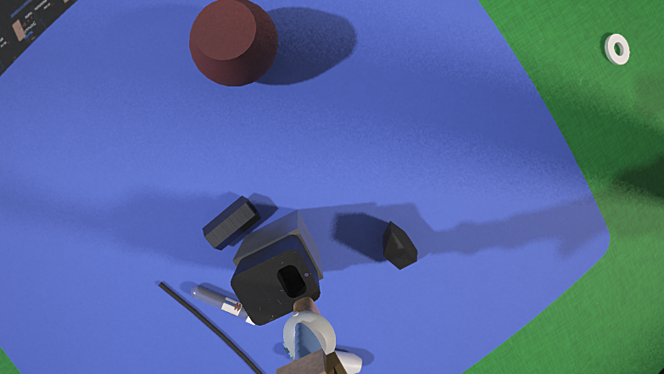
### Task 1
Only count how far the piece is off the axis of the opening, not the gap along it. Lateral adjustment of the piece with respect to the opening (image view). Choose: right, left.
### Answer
Left
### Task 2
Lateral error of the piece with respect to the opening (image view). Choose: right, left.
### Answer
Right
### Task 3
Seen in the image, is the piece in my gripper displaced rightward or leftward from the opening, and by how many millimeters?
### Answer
Rightward, 8 mm
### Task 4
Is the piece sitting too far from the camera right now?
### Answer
Yes
